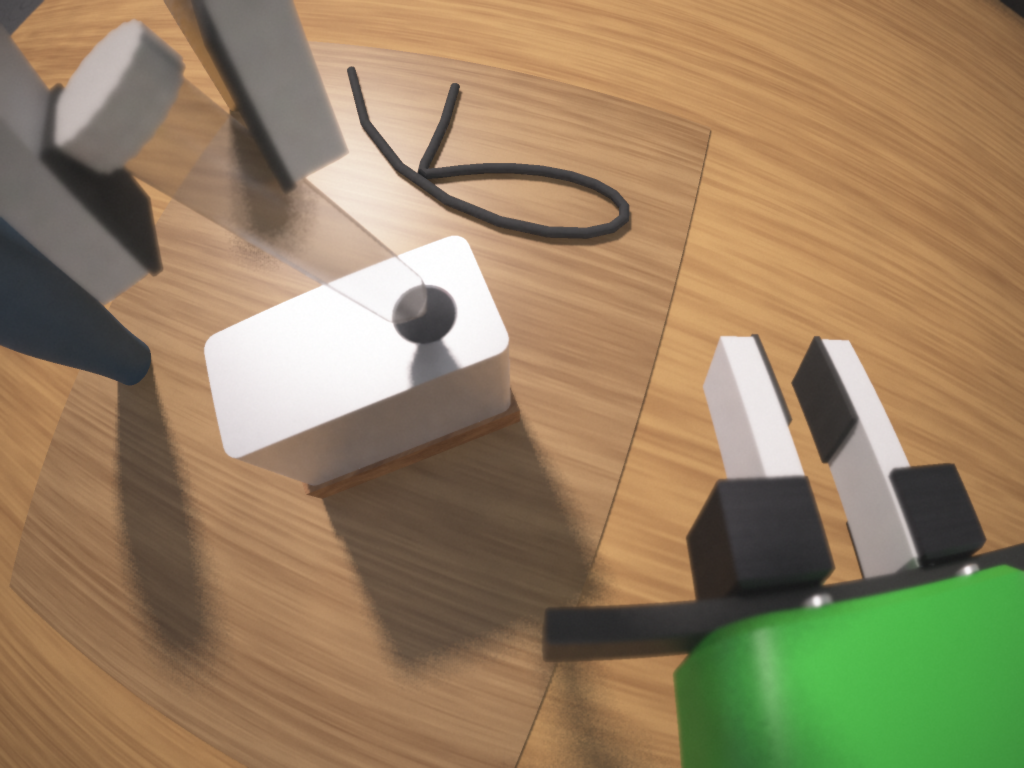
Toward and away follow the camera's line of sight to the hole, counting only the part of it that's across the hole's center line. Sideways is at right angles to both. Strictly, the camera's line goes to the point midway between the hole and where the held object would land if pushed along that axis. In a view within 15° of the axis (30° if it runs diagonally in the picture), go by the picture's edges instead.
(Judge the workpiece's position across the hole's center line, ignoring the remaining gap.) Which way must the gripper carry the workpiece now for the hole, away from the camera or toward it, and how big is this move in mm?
Away from the camera, 1 mm.
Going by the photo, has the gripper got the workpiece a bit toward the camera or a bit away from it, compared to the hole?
A bit toward the camera, 1 mm.
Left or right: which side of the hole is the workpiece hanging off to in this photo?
left
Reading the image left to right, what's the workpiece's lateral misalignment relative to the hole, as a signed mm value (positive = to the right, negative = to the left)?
-1 mm
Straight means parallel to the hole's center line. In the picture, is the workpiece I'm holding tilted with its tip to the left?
No
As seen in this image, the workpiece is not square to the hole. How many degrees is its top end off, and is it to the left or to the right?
16 degrees, to the left
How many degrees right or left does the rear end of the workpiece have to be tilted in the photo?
16° right.
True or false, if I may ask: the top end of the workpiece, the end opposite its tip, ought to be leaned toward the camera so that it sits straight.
False
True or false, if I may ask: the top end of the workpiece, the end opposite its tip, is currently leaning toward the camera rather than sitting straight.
True
